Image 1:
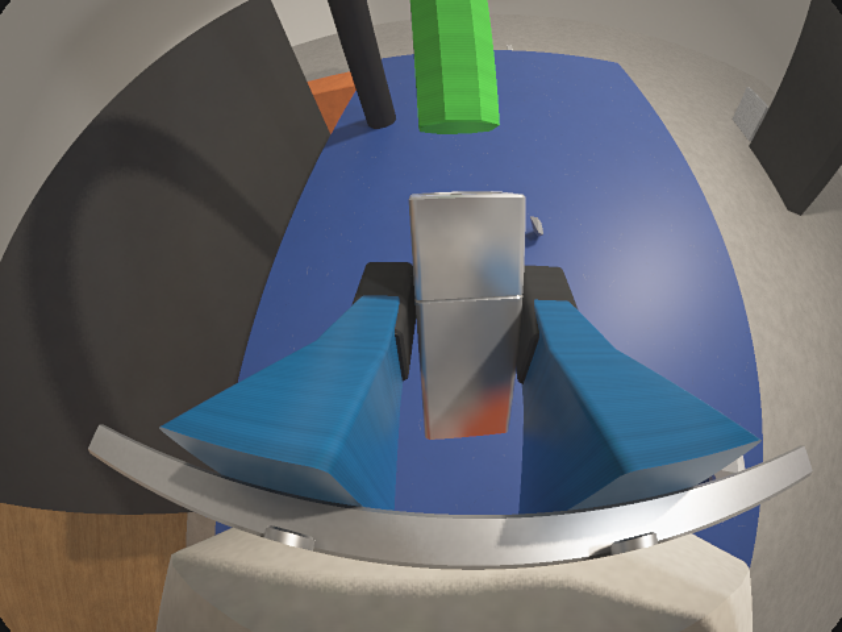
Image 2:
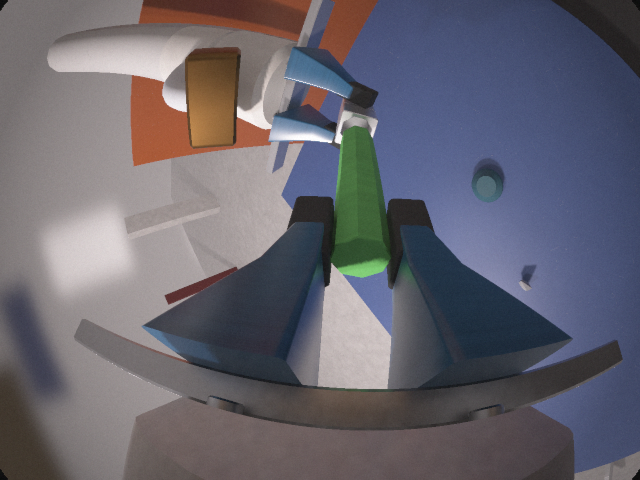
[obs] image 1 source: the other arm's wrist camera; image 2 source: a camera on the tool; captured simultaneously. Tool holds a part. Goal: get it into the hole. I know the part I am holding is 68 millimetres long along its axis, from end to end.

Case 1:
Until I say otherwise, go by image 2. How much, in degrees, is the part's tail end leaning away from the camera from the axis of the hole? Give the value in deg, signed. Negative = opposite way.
0
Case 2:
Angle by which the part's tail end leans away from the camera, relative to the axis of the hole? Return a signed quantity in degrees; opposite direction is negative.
0
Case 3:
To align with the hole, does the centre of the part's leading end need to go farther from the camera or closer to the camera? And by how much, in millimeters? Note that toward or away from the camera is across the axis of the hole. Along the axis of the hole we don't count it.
0.0 mm
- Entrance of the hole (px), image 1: [461, 193]
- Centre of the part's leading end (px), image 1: [458, 128]
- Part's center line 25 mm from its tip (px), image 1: [448, 6]
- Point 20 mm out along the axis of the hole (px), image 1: [455, 82]
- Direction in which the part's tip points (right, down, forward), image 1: [0.06, 0.92, 0.40]
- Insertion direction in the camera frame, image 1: [0.06, 0.92, 0.40]
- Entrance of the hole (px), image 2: [356, 131]
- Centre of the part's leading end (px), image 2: [356, 139]
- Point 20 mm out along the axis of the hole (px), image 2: [357, 147]
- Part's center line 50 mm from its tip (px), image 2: [359, 208]
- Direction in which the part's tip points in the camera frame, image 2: [0.11, -0.71, 0.70]
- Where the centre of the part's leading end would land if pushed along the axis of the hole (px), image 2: [356, 131]
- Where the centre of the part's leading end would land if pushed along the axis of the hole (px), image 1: [461, 192]
